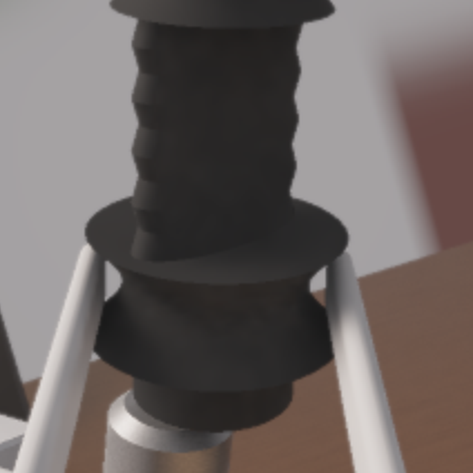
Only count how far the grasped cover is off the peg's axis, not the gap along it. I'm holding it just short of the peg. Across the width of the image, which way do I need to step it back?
To the left.
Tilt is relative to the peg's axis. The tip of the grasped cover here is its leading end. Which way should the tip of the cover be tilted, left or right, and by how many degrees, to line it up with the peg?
Left, 4 degrees
